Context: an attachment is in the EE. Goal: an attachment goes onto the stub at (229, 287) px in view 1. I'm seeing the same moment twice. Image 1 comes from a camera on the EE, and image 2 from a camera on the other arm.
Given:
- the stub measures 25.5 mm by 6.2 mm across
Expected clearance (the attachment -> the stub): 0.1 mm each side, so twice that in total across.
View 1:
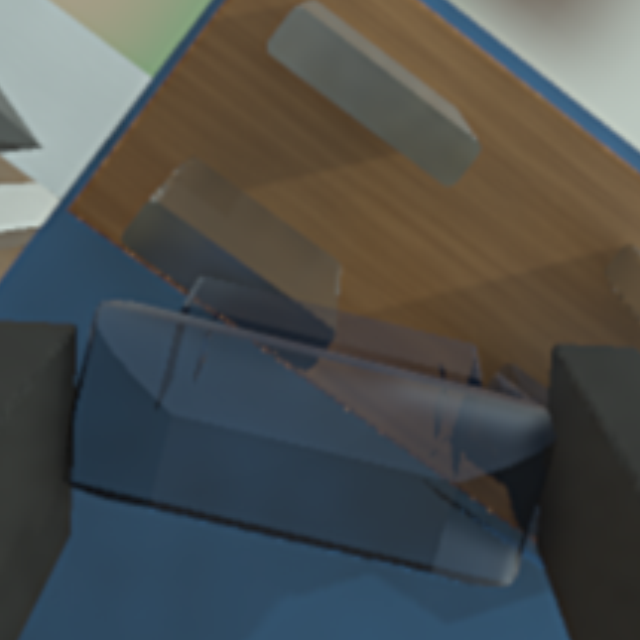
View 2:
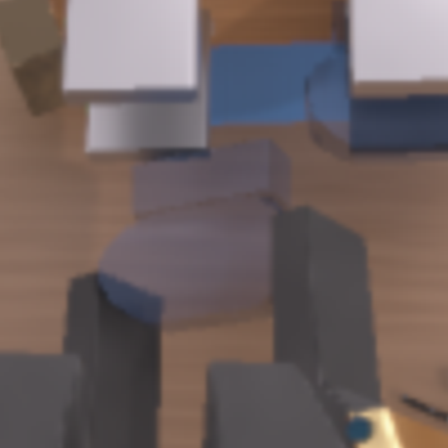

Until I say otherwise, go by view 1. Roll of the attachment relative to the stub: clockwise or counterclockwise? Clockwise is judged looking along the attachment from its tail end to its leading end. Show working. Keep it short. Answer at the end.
Across its leading end, its midline runs from (186, 325) to (463, 394)
Matched to the stub, that would run from (209, 277) to (438, 441)
So it's rolled about 22° counterclockwise
So: counterclockwise
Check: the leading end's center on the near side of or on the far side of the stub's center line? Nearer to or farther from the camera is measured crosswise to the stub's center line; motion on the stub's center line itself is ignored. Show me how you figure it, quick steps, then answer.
View 1: leading end at (326, 360), stub at (229, 287)
View 2: leading end at (212, 160), stub at (148, 155)
Let g be the gap along the axis, d the offset away from view 1's camera, and s the offset to the right in view 1
s ≈ 12.1 mm
In view 1 it looks 3.6 mm out along the axis: 0.26 g + 0.95 d - 0.15 s = 3.6
In view 2 it looks 0.8 mm out along the axis: 0.91 g + 0.36 d - 0.22 s = 0.8
Solving: g = 1.7 mm, d = 5.2 mm
So: far side
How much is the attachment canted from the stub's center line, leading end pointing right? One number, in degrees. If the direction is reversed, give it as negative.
1
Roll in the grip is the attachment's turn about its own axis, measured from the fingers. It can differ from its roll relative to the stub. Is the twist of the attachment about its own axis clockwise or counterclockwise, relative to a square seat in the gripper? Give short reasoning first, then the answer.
Across its leading end, its midline runs from (186, 325) to (463, 394)
Square in the fingers, that would run from (182, 352) to (468, 368)
So it's rolled about 11° clockwise
So: clockwise
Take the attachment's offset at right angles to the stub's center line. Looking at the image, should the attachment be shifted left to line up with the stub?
Yes
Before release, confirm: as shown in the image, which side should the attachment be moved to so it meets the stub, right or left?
Left
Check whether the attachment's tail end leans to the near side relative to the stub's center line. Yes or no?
no
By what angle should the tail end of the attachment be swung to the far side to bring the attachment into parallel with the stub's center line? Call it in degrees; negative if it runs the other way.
-2
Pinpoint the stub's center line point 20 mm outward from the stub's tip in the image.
(207, 339)
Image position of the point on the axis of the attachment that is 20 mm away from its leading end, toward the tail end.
(314, 429)
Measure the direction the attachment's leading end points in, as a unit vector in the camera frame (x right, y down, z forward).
[-0.06, -0.18, 0.98]
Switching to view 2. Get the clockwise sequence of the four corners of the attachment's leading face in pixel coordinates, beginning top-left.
(131, 163), (268, 136), (292, 157), (160, 183)
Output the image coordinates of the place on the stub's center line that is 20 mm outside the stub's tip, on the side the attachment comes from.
(146, 244)
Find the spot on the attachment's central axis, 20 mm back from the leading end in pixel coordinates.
(211, 252)
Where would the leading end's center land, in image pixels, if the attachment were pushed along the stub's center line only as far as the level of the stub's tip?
(212, 152)
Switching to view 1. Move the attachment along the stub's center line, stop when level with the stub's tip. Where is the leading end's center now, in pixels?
(326, 355)
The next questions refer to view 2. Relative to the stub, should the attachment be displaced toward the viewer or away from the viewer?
Away from the viewer
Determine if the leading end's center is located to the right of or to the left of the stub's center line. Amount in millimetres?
13.1 mm right
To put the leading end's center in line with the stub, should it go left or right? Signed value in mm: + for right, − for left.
-13.1
